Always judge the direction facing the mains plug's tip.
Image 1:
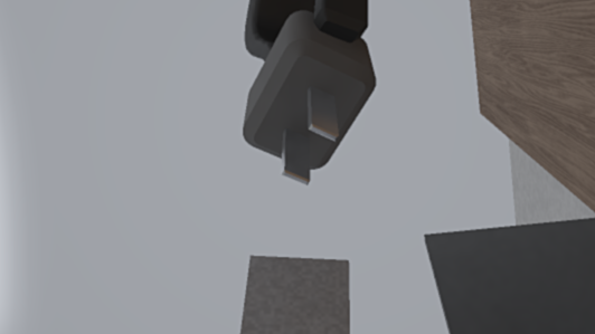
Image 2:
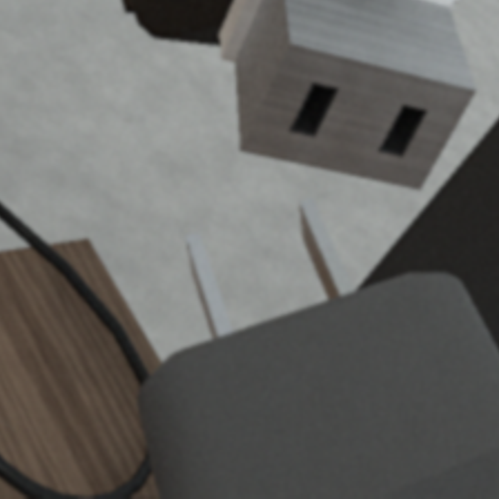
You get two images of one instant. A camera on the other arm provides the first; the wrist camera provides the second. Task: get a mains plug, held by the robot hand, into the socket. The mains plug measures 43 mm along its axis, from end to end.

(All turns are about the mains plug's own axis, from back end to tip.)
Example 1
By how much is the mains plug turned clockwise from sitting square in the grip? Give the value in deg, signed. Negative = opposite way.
+3
